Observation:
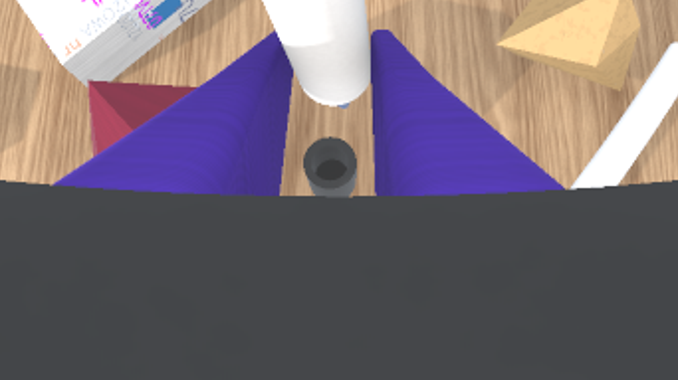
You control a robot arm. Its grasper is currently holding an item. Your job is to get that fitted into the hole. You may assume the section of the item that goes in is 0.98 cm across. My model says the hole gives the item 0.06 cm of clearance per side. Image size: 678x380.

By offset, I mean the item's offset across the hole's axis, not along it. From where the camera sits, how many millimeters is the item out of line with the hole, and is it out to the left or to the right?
5.0 mm, to the right
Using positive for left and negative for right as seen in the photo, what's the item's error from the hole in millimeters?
-5.0 mm
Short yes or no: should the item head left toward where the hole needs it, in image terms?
Yes
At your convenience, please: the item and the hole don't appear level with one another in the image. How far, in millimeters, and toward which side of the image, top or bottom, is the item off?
Toward the bottom, 1.5 mm
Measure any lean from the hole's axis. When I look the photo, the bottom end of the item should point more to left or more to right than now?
left
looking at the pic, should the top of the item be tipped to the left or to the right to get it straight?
right
